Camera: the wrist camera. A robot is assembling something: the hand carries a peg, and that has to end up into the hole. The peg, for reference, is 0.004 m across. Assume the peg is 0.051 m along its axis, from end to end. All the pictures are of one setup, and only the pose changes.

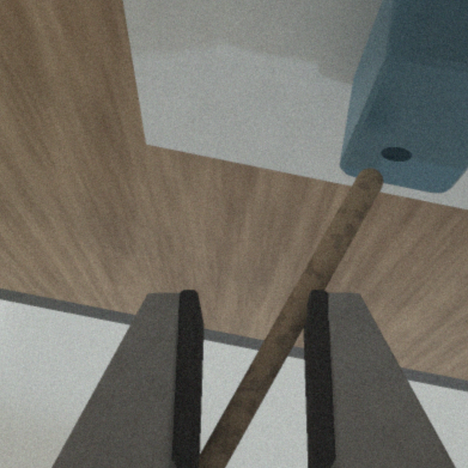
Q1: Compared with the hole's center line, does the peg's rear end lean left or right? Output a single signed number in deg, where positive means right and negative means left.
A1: -20
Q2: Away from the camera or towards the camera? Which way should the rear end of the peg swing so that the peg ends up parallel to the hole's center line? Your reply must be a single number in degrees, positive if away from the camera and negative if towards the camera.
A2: -8
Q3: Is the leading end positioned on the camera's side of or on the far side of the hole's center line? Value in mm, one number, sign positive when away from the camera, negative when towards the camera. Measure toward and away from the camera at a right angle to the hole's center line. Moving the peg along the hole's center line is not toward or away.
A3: -1.4
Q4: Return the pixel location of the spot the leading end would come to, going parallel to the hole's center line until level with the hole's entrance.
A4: (379, 148)

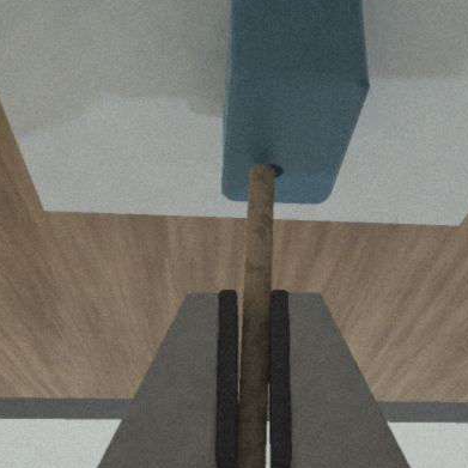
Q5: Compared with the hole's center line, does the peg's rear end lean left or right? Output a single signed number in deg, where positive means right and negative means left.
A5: -2
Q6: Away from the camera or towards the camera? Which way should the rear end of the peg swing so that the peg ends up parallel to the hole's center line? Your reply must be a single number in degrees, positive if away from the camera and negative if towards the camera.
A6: -3
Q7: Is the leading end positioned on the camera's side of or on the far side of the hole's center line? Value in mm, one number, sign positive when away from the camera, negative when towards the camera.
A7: -2.7
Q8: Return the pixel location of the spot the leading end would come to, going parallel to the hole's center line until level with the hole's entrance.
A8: (262, 162)

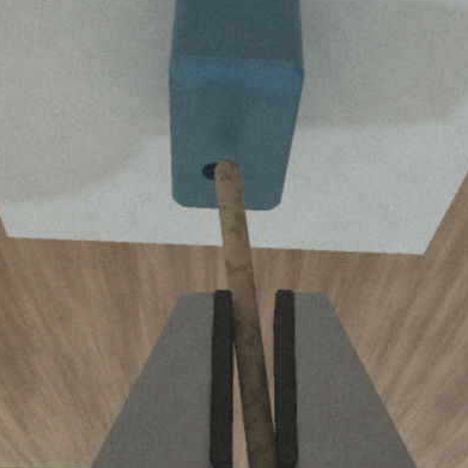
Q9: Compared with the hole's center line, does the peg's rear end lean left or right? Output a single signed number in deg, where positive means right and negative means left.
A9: +8
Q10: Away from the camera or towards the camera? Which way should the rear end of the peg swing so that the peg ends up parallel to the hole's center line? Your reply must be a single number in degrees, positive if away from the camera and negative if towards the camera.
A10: -13
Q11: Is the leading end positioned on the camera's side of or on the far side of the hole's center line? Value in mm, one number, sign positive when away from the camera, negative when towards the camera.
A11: -5.1
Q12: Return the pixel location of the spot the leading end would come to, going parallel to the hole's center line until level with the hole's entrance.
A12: (226, 152)

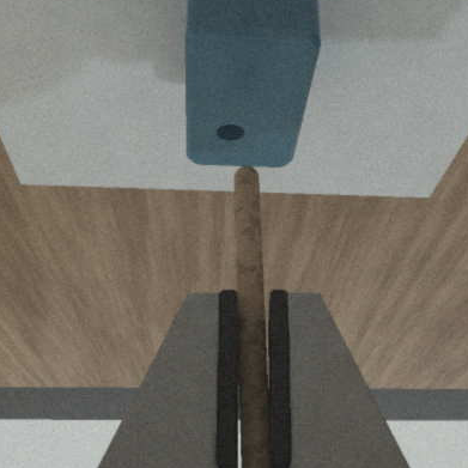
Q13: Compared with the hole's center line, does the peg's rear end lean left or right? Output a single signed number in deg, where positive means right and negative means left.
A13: +2
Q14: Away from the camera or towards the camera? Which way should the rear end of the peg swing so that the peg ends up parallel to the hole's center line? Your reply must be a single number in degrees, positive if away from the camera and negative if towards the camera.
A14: 0
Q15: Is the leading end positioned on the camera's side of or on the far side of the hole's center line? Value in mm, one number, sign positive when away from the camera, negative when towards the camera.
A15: -1.2
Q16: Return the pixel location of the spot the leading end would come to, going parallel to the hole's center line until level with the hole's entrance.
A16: (246, 128)

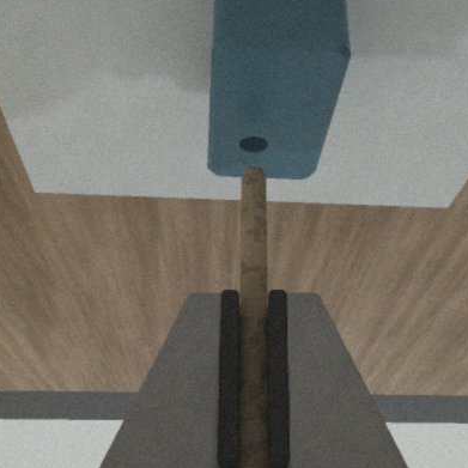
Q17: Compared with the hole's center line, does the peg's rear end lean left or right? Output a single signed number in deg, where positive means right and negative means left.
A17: 0
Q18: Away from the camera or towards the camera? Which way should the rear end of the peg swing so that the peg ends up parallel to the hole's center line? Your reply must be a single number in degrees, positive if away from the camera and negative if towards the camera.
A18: 0
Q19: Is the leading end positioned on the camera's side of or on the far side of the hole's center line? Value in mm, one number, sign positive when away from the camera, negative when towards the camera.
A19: 0.0
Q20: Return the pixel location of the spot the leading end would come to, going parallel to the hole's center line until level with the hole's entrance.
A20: (253, 144)

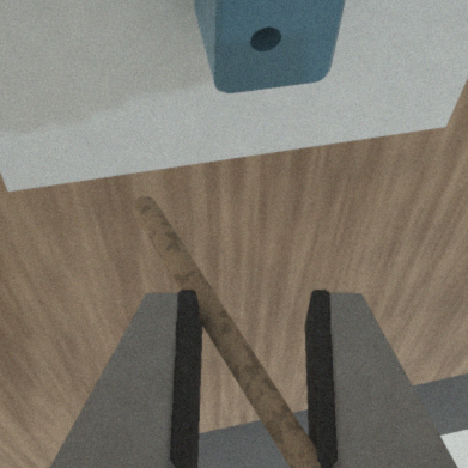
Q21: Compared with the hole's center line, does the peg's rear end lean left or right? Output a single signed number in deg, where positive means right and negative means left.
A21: +18
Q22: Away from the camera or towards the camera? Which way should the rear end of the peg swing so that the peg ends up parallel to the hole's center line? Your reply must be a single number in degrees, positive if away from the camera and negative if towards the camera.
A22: +5
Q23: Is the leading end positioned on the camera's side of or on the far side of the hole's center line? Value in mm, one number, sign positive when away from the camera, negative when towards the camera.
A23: +20.0
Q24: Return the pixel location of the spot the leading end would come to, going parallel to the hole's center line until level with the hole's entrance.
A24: (132, 158)

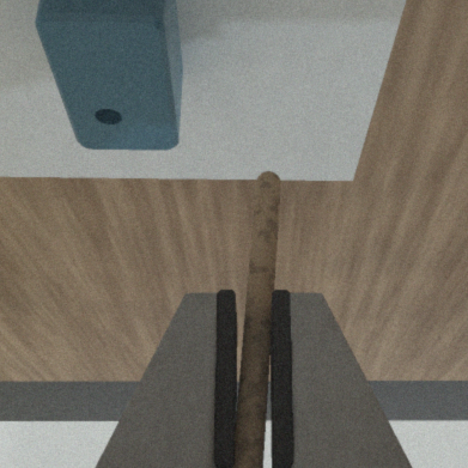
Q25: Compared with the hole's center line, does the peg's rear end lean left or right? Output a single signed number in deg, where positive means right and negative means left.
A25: -5
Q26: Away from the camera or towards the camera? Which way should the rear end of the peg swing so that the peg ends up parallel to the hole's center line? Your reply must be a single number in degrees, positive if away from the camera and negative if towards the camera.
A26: +3
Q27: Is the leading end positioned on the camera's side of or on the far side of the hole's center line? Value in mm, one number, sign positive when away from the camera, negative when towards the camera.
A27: -6.4
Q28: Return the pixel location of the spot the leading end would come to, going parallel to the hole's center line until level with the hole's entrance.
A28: (268, 105)

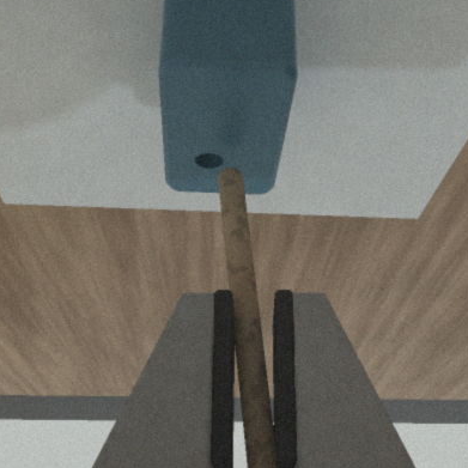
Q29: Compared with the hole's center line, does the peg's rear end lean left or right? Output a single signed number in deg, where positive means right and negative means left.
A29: +6
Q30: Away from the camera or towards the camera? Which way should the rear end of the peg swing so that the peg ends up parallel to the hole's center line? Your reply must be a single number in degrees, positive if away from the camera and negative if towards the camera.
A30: +1
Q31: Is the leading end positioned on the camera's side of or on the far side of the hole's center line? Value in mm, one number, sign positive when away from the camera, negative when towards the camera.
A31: -1.5
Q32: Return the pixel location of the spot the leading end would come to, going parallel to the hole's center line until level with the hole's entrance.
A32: (229, 156)
